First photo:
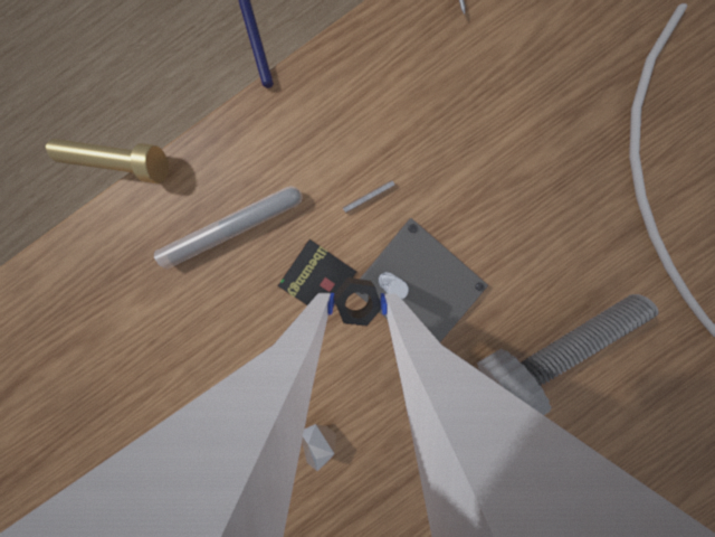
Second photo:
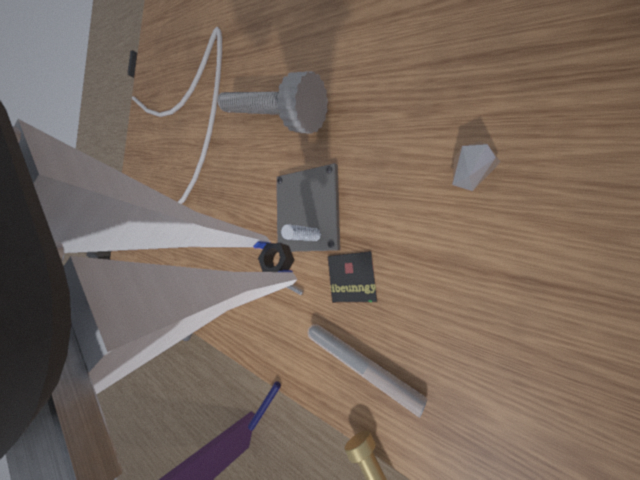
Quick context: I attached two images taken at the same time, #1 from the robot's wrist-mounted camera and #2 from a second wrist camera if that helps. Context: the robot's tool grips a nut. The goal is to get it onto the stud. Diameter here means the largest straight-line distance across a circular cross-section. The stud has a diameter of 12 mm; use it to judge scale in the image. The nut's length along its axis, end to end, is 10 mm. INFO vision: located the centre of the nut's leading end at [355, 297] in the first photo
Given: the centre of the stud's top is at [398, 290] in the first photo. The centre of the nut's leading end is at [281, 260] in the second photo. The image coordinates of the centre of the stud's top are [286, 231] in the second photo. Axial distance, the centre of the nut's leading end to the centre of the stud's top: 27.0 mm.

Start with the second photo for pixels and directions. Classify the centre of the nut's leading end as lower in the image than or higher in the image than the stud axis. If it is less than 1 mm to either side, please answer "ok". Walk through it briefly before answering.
Leading end at [281, 260], stud at [286, 231]
Gap along the axis ≈ 27.0 mm
Pushed straight on, it lands at [304, 258]
Its miss has a component of 26.6 px toward the bottom of the picture
Scale that way ≈ 1.3 px/mm
Offset = 26.6 / 1.3 = 20.5 mm
Final answer: Lower
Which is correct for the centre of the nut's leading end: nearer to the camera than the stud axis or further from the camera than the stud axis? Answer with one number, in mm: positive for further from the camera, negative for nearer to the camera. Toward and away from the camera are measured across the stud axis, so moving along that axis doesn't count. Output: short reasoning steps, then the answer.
The second photo: leading end at [281, 260], stud at [286, 231]
The first photo: leading end at [355, 297], stud at [398, 290]
Let g be the gap along the axis, d the offset away from the second photo's camera, and s the offset downward in the second photo
s ≈ 20.4 mm
In the second photo it looks 1.9 mm out along the axis: 0.62 g + 0.78 d - 0.06 s = 1.9
In the first photo it looks 15.9 mm across the axis (down is positive): -1.0 d - 0.07 s = 15.9
Solving: g = 26.8 mm, d = -17.3 mm
Final answer: -17.3
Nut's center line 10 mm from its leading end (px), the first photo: [359, 305]
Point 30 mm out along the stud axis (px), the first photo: [411, 301]
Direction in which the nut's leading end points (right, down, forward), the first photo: [-0.16, -0.23, 0.96]
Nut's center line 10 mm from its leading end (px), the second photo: [271, 258]
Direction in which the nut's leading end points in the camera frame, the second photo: [0.47, 0.19, 0.86]
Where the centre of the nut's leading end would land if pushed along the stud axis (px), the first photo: [352, 288]
